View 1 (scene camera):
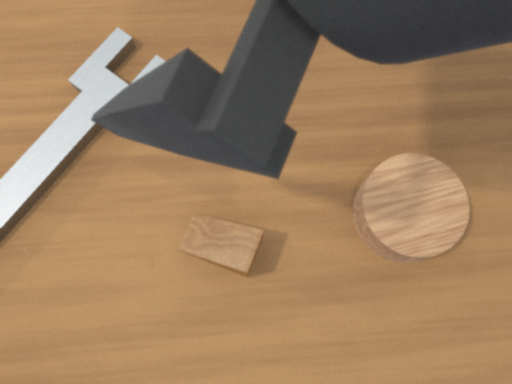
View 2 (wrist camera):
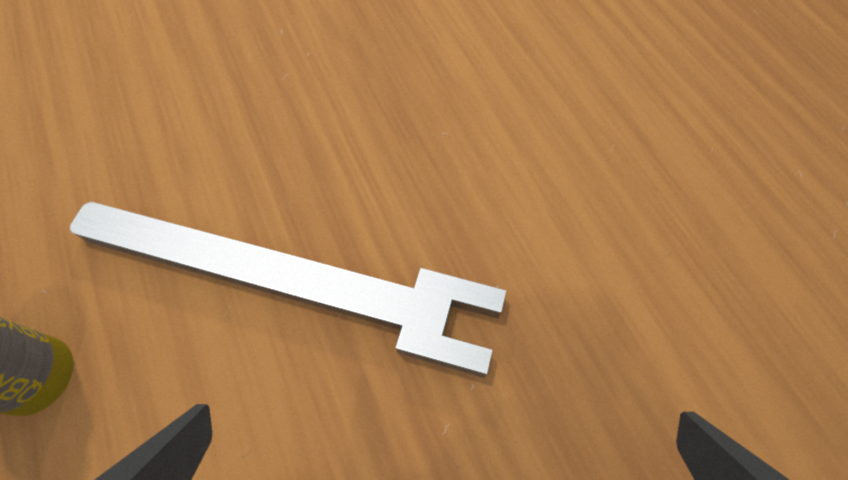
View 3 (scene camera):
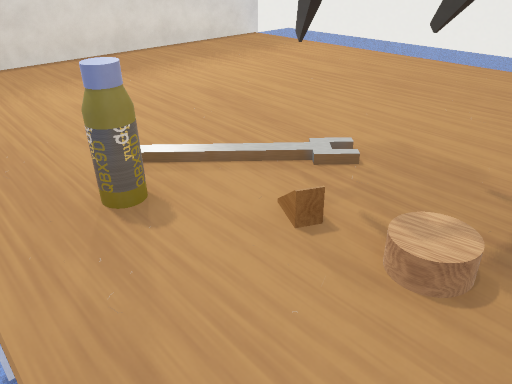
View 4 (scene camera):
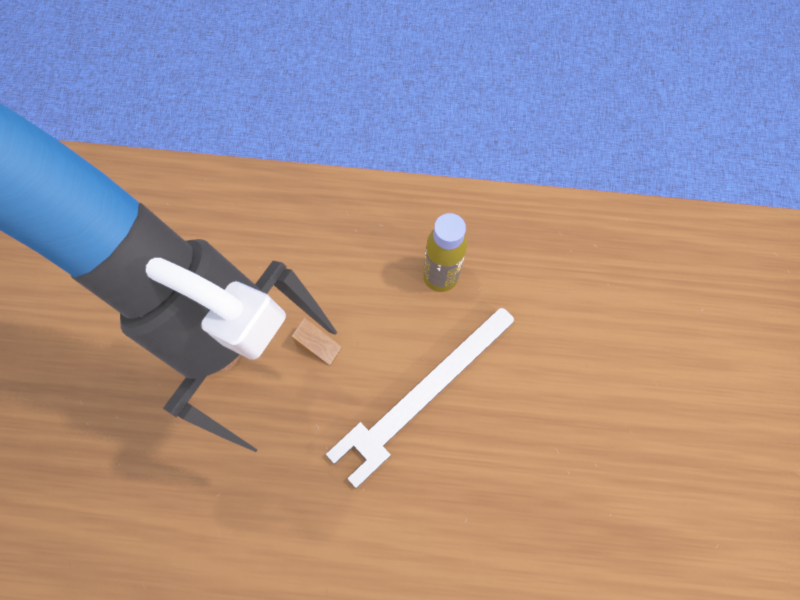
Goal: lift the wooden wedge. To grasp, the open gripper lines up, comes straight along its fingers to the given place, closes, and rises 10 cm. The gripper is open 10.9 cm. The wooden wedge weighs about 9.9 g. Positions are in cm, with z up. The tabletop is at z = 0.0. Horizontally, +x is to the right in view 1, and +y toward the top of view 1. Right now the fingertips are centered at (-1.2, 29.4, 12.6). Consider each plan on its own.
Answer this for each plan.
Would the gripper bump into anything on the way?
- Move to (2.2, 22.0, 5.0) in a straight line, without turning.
No
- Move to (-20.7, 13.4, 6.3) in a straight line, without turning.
Yes
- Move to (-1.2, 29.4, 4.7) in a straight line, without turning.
No
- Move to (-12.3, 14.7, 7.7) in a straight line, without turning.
Yes
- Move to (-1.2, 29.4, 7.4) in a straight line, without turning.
No
